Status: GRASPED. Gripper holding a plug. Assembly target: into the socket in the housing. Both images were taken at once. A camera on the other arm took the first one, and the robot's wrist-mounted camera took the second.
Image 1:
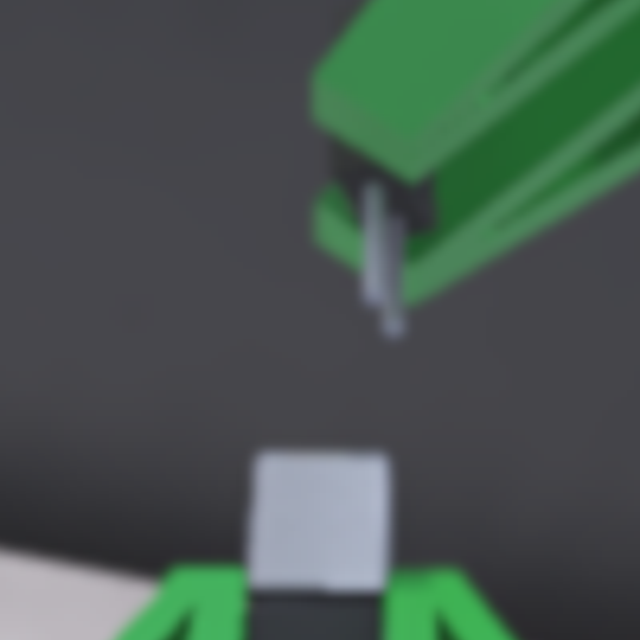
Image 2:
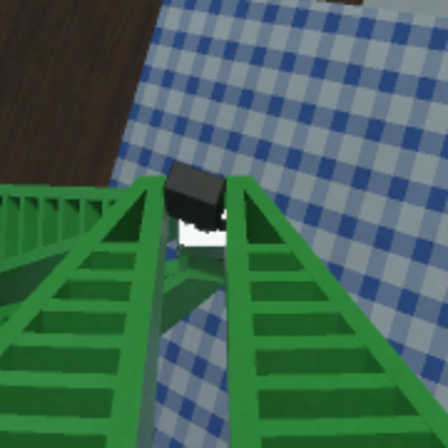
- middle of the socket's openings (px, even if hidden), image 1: (325, 506)
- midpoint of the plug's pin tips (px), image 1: (384, 313)
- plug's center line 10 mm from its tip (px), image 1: (384, 191)
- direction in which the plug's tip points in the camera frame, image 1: [0.00, 0.72, -0.69]
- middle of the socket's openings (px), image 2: (211, 224)
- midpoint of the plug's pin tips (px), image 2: (197, 225)
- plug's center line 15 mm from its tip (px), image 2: (195, 200)
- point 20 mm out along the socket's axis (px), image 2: (215, 195)
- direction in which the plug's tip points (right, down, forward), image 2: [-0.03, 0.47, 0.88]
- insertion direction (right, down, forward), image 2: [-0.06, 0.45, 0.89]
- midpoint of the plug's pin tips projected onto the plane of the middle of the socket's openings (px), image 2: (195, 243)
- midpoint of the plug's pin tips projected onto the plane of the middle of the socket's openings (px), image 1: (378, 482)

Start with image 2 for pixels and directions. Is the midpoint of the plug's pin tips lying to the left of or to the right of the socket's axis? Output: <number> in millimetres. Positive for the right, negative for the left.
-2.6

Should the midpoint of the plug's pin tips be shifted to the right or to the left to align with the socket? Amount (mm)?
2.6 mm right

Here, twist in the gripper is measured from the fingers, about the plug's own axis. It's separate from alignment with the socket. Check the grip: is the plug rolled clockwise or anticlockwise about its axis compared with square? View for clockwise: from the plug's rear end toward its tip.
clockwise

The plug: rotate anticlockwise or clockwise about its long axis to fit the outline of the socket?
anticlockwise

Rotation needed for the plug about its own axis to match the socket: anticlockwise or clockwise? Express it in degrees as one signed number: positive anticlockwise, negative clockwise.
20.3

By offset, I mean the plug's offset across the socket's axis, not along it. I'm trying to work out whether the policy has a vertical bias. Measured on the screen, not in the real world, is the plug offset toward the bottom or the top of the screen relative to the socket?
Bottom

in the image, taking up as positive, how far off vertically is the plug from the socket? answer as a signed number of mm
-3.3 mm
